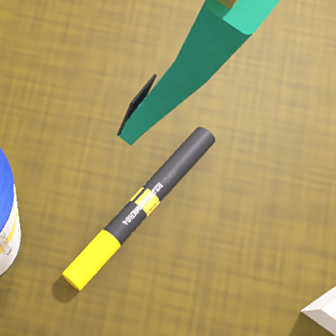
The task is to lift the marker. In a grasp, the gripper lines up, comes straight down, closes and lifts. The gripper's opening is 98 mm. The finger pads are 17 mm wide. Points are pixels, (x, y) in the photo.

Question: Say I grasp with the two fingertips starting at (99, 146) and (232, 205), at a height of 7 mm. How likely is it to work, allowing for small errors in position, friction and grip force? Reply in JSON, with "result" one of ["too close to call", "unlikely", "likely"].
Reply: {"result": "too close to call"}
